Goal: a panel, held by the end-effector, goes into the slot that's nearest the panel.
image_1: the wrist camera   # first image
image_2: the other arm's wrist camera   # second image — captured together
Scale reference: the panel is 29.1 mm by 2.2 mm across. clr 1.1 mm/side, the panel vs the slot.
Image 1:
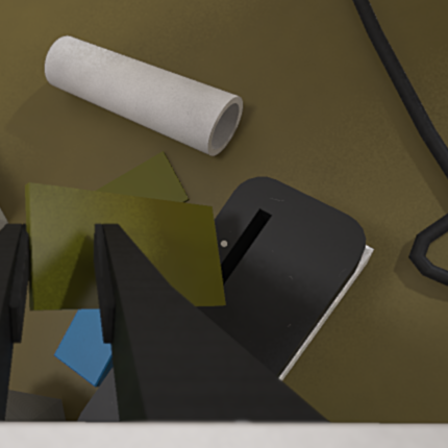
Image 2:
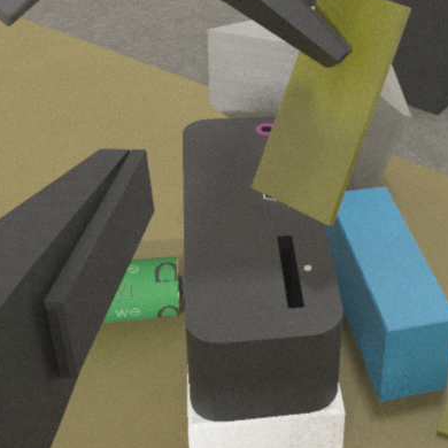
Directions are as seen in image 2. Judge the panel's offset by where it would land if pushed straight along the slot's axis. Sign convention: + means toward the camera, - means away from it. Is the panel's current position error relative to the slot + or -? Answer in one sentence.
The error is -.
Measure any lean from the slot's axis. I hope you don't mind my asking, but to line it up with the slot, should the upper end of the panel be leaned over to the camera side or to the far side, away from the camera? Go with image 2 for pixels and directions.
Camera side
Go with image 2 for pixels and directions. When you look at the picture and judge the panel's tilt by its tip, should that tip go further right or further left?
The tip should go further right.
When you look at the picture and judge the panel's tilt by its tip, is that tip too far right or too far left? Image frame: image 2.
The tip is too far left.
